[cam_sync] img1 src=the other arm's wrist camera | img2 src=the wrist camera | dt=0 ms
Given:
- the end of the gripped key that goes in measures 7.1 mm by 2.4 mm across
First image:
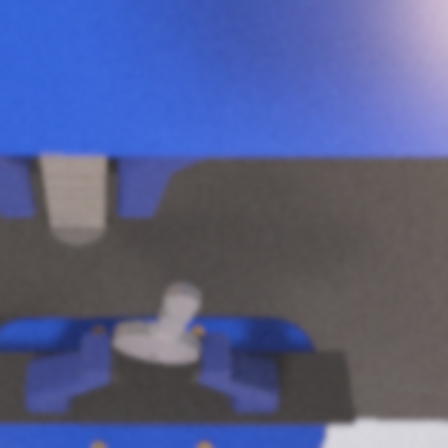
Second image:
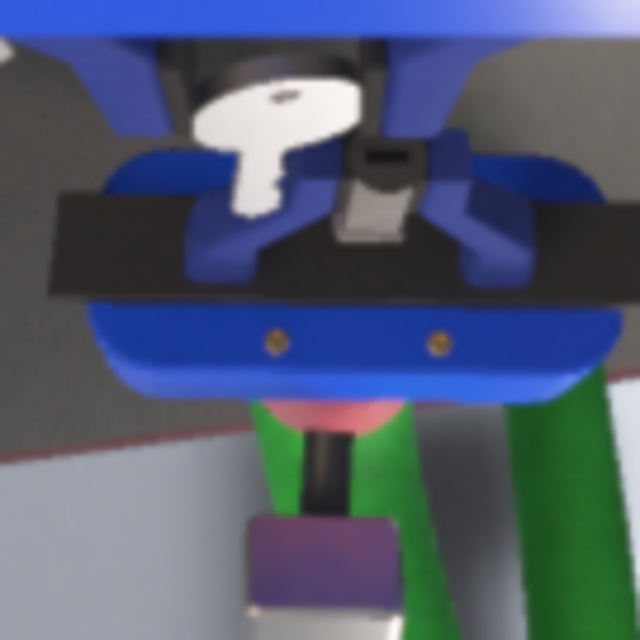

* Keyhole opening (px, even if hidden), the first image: (77,213)
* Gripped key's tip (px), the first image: (186,290)
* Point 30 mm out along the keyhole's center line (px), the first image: (81,265)
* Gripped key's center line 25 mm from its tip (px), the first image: (166,325)
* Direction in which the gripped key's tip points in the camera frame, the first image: [0.06, -0.47, -0.88]
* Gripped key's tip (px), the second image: (254,207)
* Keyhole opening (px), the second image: (387,156)
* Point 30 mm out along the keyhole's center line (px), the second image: (409,78)
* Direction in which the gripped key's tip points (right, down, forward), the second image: [-0.11, 0.43, 0.90]
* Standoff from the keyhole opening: 9.5 mm
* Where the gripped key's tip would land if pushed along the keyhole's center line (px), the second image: (255,226)
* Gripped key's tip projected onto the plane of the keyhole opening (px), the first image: (192,274)
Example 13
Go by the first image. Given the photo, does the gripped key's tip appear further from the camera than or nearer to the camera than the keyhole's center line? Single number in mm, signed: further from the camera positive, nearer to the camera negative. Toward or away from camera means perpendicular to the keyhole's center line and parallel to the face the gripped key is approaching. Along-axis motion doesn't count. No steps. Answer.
-9.2
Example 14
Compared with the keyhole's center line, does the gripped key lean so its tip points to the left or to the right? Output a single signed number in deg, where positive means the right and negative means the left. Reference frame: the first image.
+4
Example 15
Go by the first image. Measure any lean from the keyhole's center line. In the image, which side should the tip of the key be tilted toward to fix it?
Left
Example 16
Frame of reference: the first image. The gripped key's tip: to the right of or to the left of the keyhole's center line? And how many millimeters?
23.1 mm right
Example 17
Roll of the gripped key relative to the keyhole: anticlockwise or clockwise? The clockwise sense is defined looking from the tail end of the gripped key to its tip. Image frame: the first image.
Anticlockwise
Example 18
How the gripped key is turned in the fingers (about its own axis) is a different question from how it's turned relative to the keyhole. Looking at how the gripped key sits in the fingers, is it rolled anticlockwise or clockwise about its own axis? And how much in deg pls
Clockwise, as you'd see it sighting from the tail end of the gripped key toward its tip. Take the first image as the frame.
10° anticlockwise
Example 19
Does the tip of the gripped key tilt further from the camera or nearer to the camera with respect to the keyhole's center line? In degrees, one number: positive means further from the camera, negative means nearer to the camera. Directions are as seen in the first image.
+2
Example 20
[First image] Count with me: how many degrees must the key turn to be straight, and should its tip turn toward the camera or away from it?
2 degrees, toward the camera.
